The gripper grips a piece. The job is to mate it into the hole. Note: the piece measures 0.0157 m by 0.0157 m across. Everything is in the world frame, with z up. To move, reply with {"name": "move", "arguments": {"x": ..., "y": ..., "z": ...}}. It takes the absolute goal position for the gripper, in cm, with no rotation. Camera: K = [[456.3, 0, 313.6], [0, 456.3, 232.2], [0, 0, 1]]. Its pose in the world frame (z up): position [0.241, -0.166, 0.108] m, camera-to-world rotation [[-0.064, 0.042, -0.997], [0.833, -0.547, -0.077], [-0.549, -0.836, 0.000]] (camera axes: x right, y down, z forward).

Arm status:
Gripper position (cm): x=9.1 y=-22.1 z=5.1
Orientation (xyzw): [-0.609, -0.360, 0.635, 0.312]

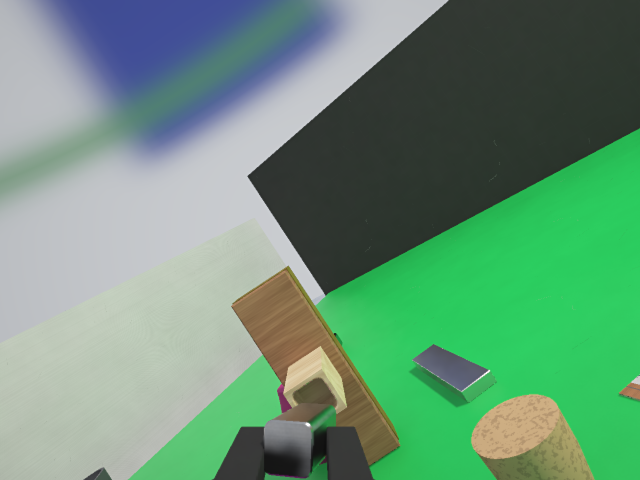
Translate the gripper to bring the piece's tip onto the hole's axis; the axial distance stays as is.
{"name": "move", "arguments": {"x": 9.1, "y": -22.2, "z": 4.9}}

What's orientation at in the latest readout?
[-0.609, -0.360, 0.635, 0.312]

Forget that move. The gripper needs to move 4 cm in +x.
{"name": "move", "arguments": {"x": 13.1, "y": -22.1, "z": 5.1}}
